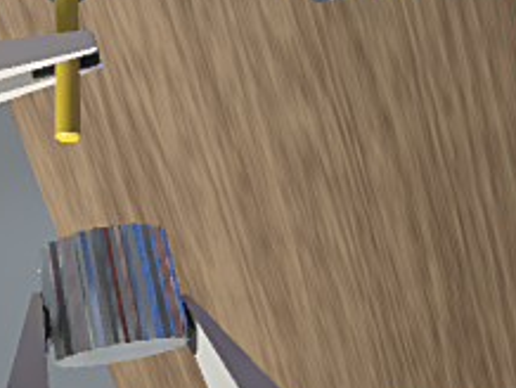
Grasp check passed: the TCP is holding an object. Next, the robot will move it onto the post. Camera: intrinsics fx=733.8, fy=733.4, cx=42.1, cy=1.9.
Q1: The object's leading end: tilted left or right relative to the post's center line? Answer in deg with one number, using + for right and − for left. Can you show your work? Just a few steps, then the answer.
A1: Leading end at (101, 244)
20 mm back along its center line: (120, 343)
If it were straight, that would be at (104, 345)
The difference has a component of 15.3 px right
At about 4.93 px/mm, that's 15.3 / 4.93 = 3.1 mm
Its rear end leans asin(3.1 / 20) = 9° that way, so its leading end points left
Final answer: -9

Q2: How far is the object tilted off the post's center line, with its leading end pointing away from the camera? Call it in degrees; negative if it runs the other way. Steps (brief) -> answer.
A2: If it were straight, the object would be seen about 79° from end-on
It's seen about 76° from end-on
Its rear end leans 79 - 76 = 3° closer to the camera, so its leading end points farther from the camera
Final answer: 3

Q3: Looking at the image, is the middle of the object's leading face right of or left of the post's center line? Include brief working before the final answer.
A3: Leading end at (101, 244), post at (68, 138)
Gap along the axis ≈ 24.1 mm
Pushed straight on, it lands at (98, 137)
Its miss has a component of 29.8 px right
Scale that way ≈ 4.28 px/mm
Offset = 29.8 / 4.28 = 7.0 mm
Final answer: Right
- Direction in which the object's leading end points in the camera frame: [-0.15, -0.83, 0.54]
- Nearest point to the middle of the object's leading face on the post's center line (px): (69, 245)
